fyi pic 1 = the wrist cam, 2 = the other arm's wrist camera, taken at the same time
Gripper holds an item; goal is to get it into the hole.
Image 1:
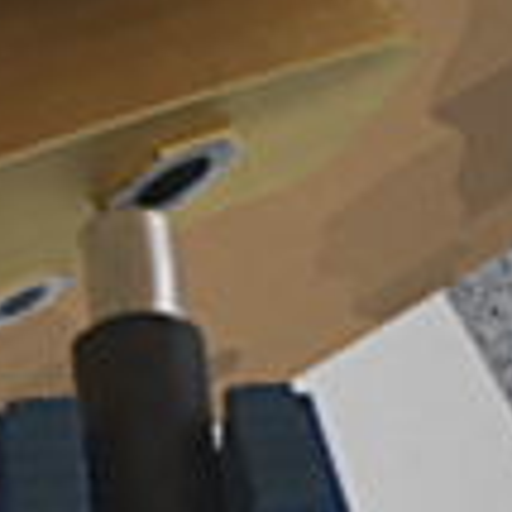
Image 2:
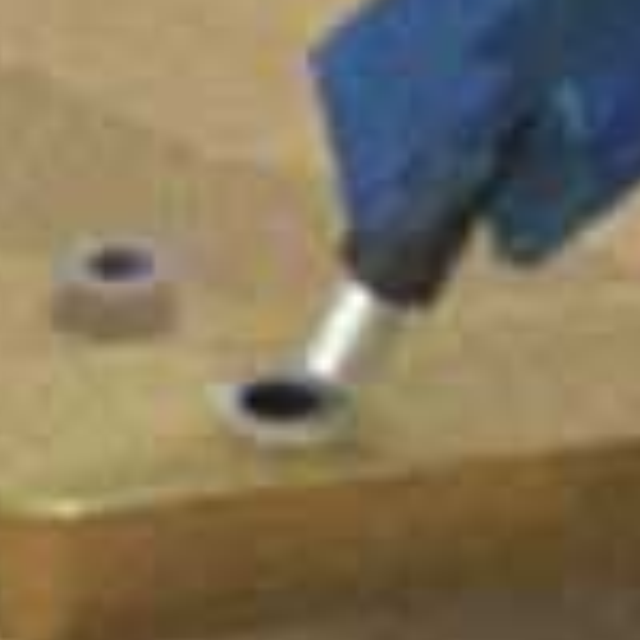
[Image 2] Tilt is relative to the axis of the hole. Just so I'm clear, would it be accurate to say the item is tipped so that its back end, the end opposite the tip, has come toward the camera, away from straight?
No
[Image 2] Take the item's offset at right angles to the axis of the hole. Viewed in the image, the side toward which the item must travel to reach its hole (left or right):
Left
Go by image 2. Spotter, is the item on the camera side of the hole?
No
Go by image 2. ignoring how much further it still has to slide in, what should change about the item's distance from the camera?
make it closer
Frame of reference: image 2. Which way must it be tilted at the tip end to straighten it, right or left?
right
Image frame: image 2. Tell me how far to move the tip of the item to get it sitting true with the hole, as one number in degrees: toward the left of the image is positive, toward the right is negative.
-25°
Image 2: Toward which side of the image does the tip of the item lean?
Left
